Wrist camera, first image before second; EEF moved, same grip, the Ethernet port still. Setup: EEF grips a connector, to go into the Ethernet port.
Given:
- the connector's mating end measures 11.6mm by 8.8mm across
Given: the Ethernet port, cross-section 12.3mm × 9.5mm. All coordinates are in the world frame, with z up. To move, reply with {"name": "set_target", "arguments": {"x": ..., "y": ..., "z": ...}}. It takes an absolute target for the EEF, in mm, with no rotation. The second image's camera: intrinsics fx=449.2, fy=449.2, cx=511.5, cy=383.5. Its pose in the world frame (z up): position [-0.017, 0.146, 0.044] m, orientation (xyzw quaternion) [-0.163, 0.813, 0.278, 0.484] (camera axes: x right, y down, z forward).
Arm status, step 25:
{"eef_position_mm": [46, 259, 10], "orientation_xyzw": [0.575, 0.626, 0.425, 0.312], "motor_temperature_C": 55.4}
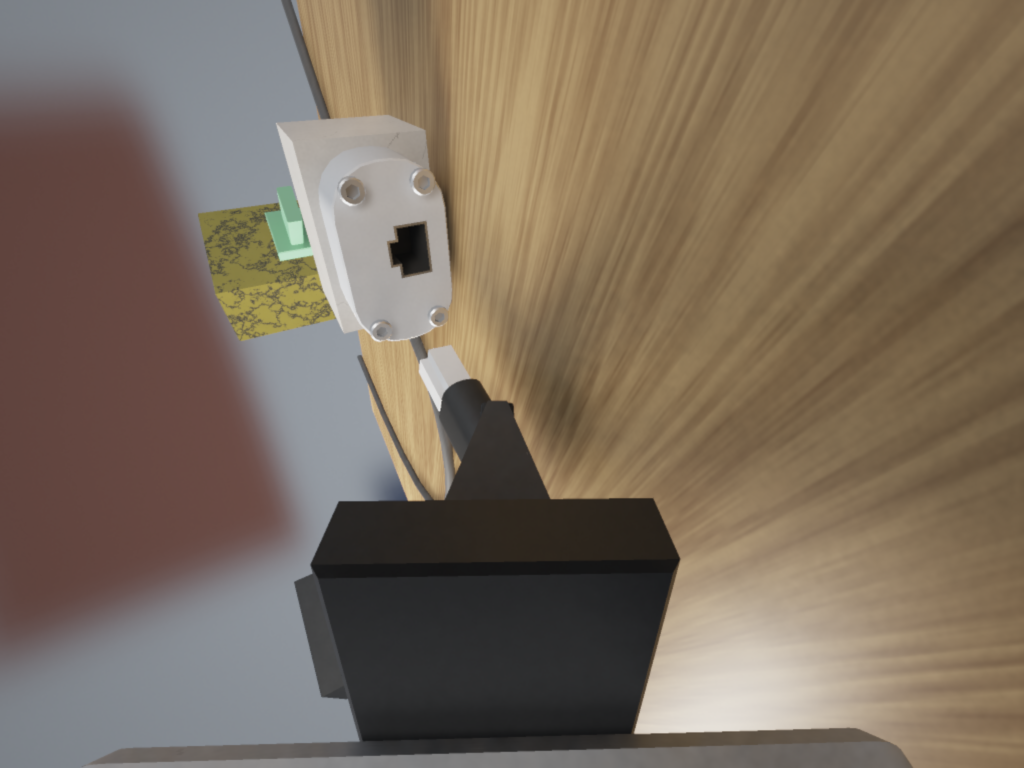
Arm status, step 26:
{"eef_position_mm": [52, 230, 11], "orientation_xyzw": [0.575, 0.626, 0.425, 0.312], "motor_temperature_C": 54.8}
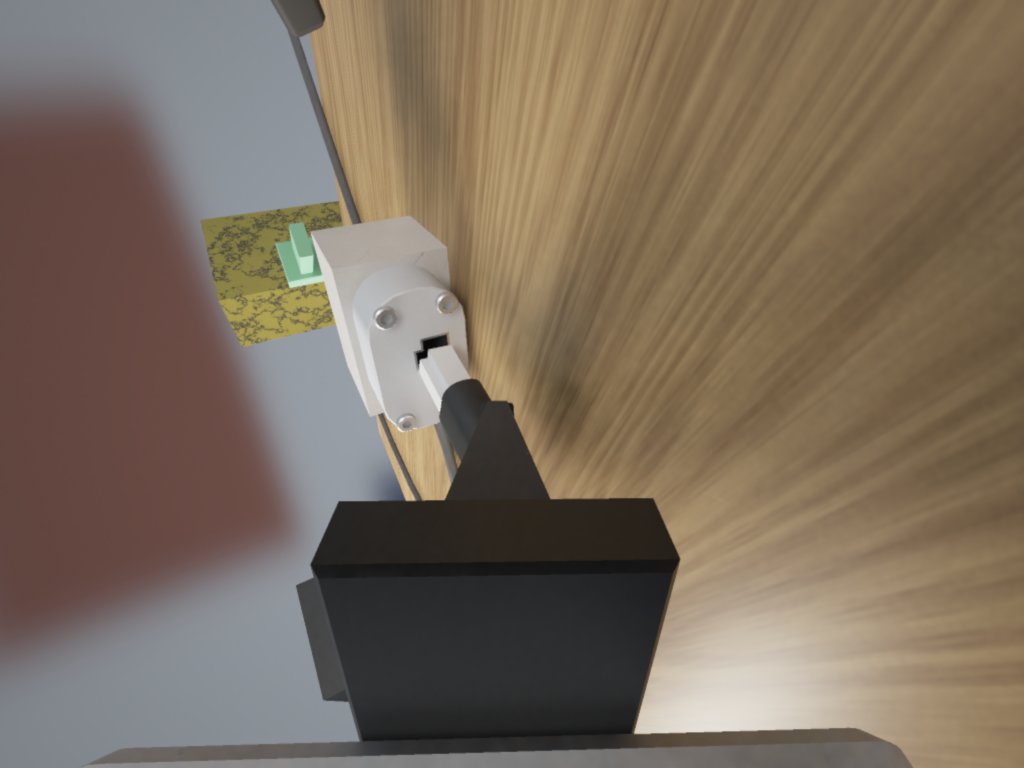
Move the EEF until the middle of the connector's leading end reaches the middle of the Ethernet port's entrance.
{"name": "set_target", "arguments": {"x": 54, "y": 229, "z": 11}}
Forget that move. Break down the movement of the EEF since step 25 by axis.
[6, -29, 1]
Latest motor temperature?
54.8 C
